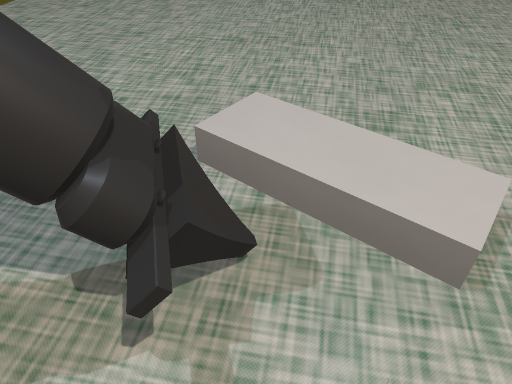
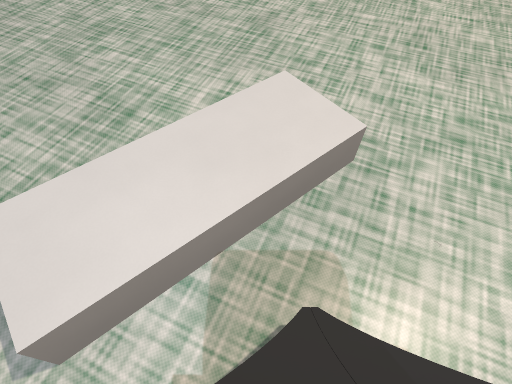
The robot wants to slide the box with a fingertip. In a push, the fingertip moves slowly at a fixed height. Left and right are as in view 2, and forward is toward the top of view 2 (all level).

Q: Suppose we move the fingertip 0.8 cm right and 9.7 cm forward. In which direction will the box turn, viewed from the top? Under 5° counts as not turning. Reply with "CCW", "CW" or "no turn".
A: CCW
